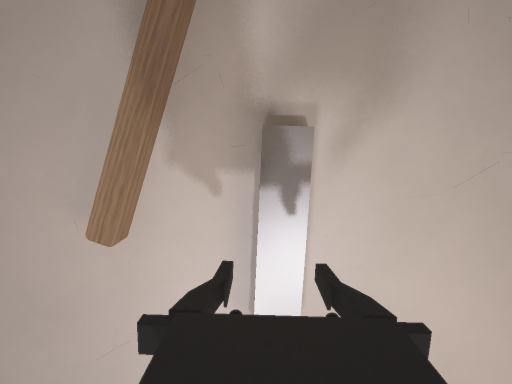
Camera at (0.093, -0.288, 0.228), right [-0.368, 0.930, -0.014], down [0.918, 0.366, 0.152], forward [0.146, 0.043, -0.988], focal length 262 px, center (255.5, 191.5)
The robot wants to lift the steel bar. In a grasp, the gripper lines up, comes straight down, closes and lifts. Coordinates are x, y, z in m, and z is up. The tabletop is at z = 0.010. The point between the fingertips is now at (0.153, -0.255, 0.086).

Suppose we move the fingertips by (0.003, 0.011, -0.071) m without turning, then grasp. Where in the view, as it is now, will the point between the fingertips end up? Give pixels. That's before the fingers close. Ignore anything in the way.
(280, 240)

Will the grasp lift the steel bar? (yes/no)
yes
